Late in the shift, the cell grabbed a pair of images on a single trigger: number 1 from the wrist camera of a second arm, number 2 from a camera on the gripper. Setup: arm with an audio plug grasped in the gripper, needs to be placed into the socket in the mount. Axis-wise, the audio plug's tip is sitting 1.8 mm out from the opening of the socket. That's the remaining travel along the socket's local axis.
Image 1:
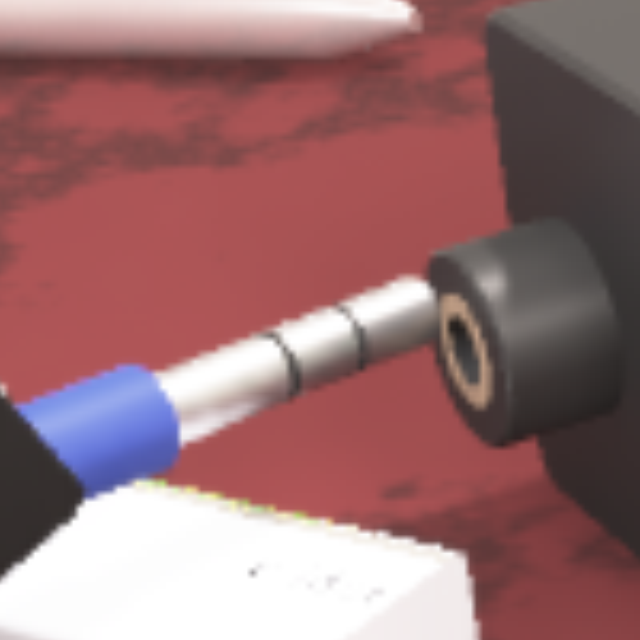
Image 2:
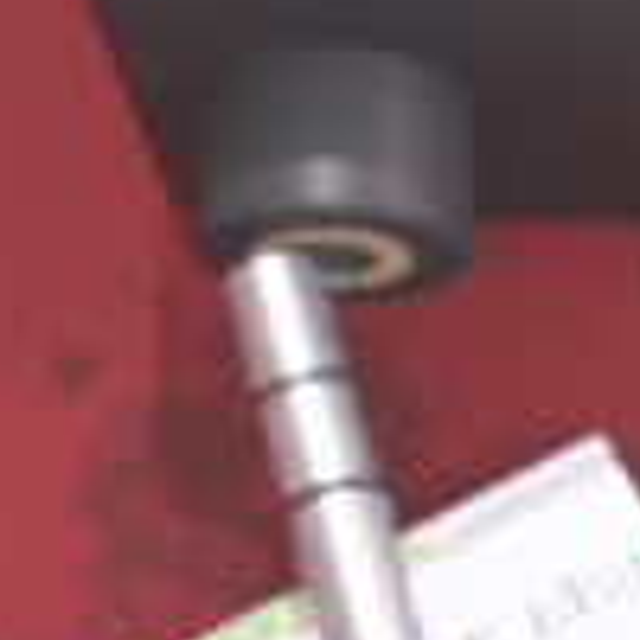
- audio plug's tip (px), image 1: (425, 307)
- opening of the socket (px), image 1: (465, 350)
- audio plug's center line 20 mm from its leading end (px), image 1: (243, 379)
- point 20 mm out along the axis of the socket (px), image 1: (252, 415)
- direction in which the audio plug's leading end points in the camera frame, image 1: [0.63, -0.28, 0.72]
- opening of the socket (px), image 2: (330, 258)
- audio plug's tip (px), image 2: (267, 265)
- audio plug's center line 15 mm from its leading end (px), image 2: (325, 475)
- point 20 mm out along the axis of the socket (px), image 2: (320, 552)
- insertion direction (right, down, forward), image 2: [0.00, -0.88, 0.47]
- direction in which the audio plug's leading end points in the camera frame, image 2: [-0.29, -0.81, 0.50]
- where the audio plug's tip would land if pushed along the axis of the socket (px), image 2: (268, 240)
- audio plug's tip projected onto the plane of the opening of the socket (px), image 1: (443, 302)

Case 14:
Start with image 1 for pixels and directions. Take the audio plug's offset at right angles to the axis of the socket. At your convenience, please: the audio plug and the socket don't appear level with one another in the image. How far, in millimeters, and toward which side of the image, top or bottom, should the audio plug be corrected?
Toward the bottom, 4.7 mm

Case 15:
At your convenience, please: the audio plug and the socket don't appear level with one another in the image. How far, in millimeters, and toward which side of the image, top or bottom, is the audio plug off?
Toward the top, 4.7 mm

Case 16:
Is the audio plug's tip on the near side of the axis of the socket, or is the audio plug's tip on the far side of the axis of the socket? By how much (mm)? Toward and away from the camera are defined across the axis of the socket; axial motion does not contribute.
1.8 mm to the far side

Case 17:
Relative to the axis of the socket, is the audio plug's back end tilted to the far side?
no

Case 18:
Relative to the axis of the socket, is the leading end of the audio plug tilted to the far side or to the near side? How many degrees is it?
17° to the far side

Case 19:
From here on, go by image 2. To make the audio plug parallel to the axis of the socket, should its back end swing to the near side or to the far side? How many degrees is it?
6° to the far side
